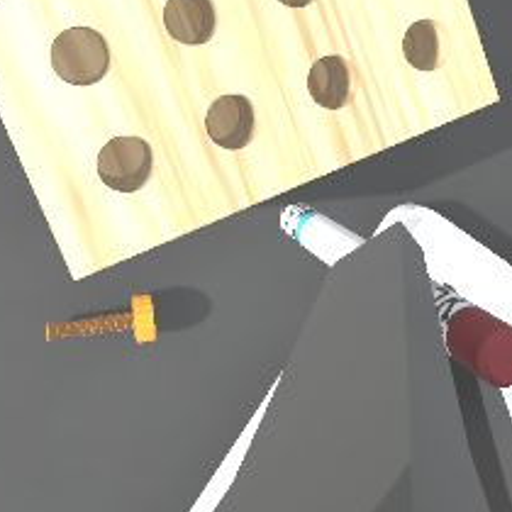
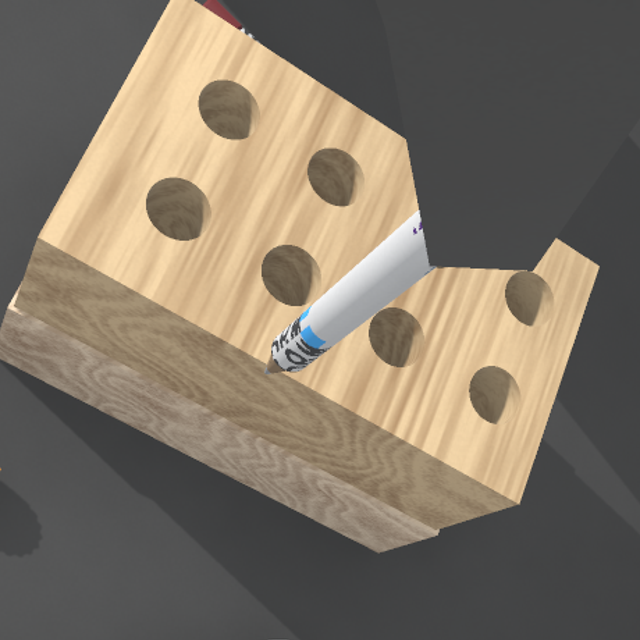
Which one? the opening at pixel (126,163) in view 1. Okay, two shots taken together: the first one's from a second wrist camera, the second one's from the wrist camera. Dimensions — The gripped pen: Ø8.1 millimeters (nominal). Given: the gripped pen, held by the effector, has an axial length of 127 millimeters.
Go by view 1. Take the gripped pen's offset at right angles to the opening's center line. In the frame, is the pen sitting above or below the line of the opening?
Below

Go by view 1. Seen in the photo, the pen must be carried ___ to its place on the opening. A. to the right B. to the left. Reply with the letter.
B

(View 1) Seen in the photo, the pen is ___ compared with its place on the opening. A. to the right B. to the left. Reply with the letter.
A

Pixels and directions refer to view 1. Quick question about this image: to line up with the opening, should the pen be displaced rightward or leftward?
It should be displaced leftward.
